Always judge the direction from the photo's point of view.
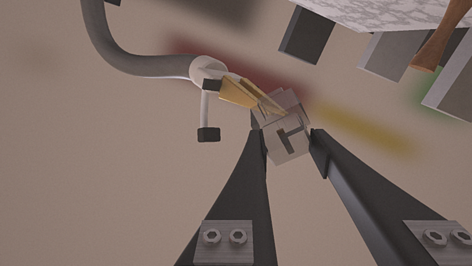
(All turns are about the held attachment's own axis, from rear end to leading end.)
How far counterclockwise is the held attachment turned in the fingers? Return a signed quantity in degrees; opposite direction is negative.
27
